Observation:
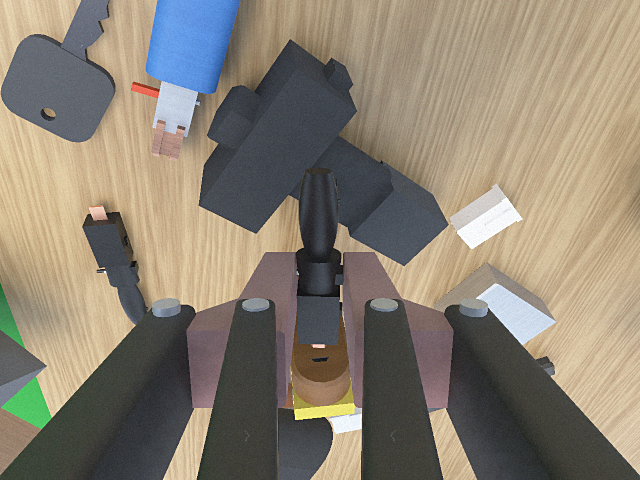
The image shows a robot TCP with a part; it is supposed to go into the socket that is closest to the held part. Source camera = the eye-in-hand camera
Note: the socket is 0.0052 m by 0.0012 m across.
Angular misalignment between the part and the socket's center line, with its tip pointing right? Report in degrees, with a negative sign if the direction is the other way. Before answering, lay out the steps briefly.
Tip at (318, 346)
50 mm back along its center line: (318, 200)
If it were straight, that would be at (318, 200)
The difference has a component of 0.0 px right
At about 4.59 px/mm, that's 0.0 / 4.59 = 0.0 mm
Its tail end leans asin(0.0 / 50) = 0° that way
So: 0
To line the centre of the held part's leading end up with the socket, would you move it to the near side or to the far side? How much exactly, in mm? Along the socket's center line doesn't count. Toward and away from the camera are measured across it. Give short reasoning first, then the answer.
Tip at (318, 346), socket at (320, 359)
Gap along the axis ≈ 10.5 mm
Pushed straight in, it lands at (318, 368)
Its miss has a component of 9.3 px to the near side
Scale that way ≈ 2.78 px/mm
Offset = 9.3 / 2.78 = 3.3 mm
So: Far side, 3.3 mm
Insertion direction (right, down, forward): [0.00, 0.77, 0.63]
